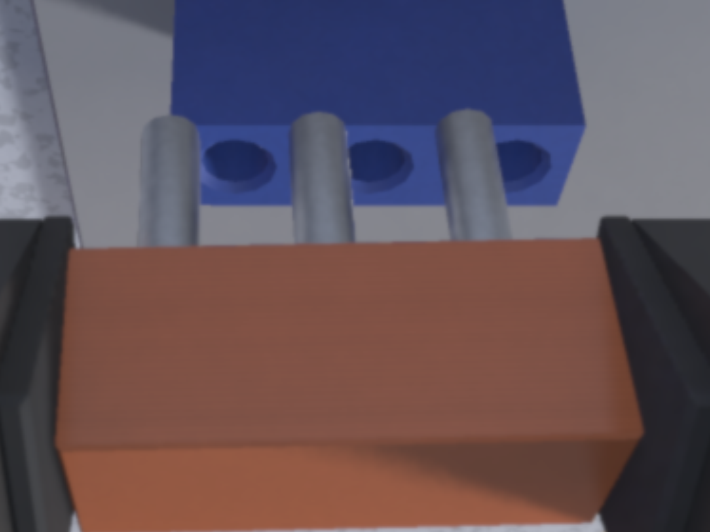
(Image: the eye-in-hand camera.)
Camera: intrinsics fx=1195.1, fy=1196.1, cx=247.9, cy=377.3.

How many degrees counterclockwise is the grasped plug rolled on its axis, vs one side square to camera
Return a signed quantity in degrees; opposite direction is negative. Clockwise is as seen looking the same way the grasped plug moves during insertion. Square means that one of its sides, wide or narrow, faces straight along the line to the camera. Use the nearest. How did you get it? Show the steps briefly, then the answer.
Across its leading end, its midline runs from (143, 136) to (489, 129)
Square to the camera, that would run from (146, 148) to (491, 117)
So it's rolled about 6° clockwise
Answer: -6
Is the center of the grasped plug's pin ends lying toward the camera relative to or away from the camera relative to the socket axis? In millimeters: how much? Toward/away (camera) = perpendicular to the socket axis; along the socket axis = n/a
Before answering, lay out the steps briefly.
Leading end at (317, 133), socket at (372, 167)
Gap along the axis ≈ 1.9 mm
Pushed straight in, it lands at (316, 115)
Its miss has a component of 56.0 px toward the camera
Scale that way ≈ 7.79 px/mm
Offset = 56.0 / 7.79 = 7.2 mm
Answer: Toward, 7.2 mm
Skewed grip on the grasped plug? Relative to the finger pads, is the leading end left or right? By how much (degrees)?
Left, 1°
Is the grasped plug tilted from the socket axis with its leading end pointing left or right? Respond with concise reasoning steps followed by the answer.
Leading end at (317, 133)
30 mm back along its center line: (341, 456)
If it were straight, that would be at (329, 465)
The difference has a component of 13.0 px right
At about 14.53 px/mm, that's 13.0 / 14.53 = 0.9 mm
Its back end leans asin(0.9 / 30) = 2° that way, so its leading end points left
Answer: Left
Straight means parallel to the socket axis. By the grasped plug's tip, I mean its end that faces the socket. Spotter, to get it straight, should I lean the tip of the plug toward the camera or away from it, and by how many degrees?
Toward the camera, 3°
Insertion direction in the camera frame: [0.00, -0.87, 0.49]
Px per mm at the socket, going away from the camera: 7.4
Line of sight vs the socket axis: 51°
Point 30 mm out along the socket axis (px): (392, 480)
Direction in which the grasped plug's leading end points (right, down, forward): [-0.02, -0.85, 0.53]
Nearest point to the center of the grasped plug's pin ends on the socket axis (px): (373, 184)
